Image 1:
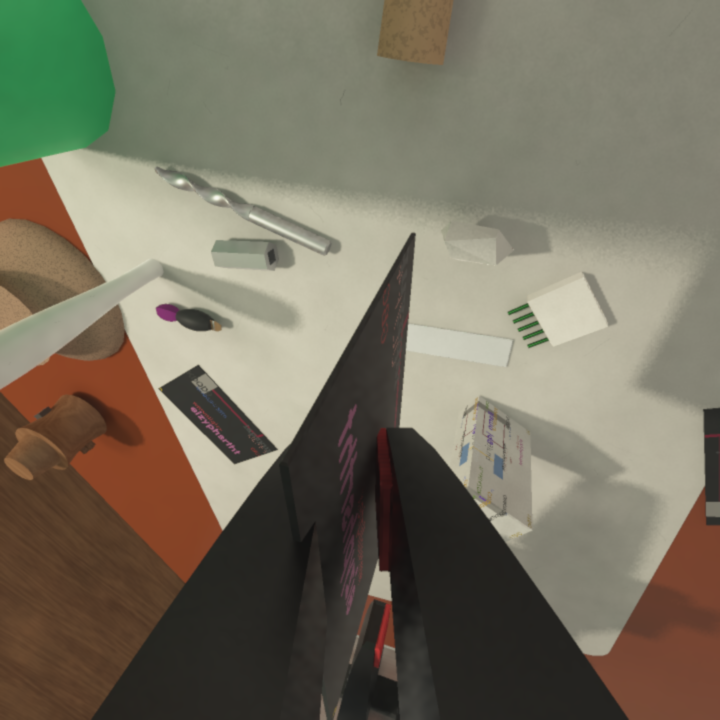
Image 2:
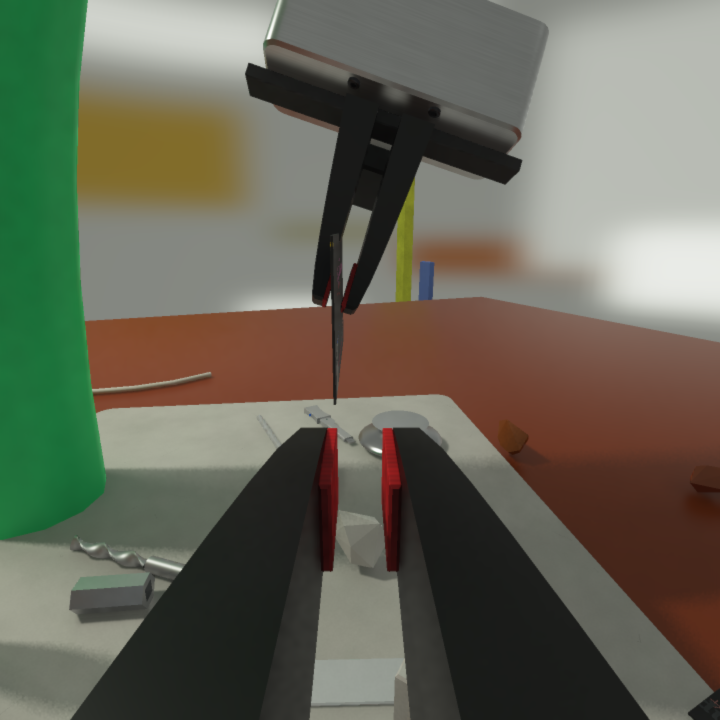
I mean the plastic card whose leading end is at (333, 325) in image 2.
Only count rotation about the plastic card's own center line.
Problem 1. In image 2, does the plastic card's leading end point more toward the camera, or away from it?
toward
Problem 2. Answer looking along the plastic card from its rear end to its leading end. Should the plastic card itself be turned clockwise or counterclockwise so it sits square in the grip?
counterclockwise
